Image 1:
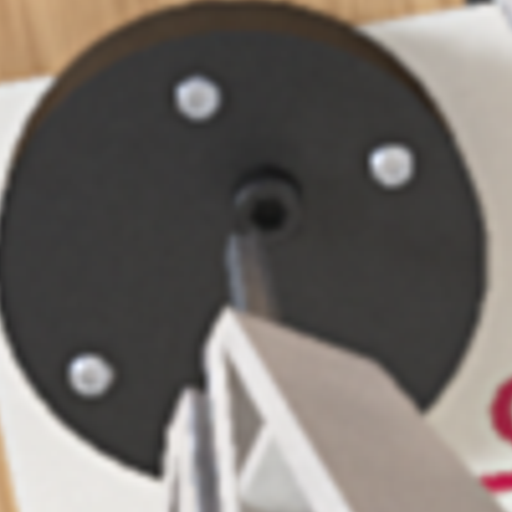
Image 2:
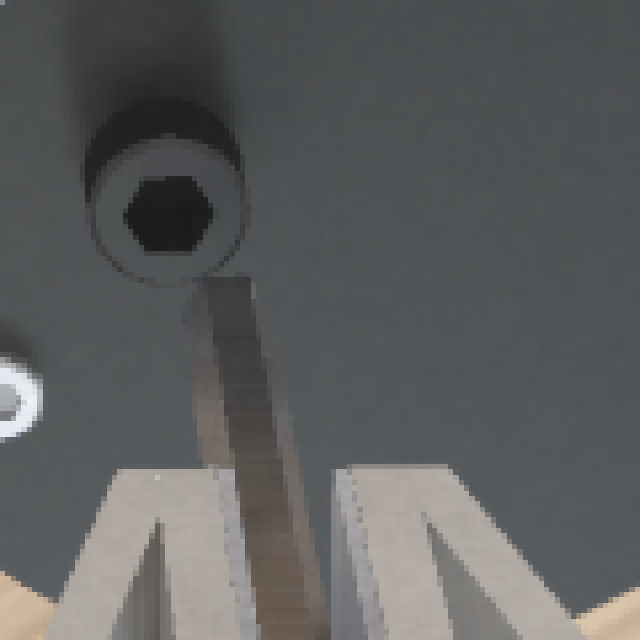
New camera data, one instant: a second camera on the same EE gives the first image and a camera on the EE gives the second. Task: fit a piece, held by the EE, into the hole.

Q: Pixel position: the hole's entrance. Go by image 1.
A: (269, 215)
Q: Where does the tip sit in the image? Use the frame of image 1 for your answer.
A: (246, 249)
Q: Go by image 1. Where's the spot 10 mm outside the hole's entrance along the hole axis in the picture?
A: (274, 250)
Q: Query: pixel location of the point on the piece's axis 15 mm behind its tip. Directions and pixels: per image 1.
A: (255, 308)
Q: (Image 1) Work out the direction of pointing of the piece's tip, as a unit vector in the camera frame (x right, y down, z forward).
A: [-0.02, -0.23, 0.97]
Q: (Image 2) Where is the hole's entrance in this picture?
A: (169, 215)
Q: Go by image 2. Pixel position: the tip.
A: (224, 309)
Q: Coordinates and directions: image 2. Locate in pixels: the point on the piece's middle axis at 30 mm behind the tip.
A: (272, 599)
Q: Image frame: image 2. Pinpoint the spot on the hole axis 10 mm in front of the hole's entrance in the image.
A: (180, 300)
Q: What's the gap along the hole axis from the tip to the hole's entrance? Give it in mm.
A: 6.5 mm
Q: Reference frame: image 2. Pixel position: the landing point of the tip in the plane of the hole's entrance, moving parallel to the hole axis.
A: (215, 253)
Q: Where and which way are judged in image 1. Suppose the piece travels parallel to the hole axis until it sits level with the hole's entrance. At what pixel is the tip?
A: (243, 226)
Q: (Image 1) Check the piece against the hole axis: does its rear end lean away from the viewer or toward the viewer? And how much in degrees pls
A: away, 1 deg
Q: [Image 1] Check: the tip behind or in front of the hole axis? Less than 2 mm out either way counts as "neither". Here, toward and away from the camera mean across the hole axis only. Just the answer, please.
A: neither
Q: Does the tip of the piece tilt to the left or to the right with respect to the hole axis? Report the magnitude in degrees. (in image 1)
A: left, 1 deg
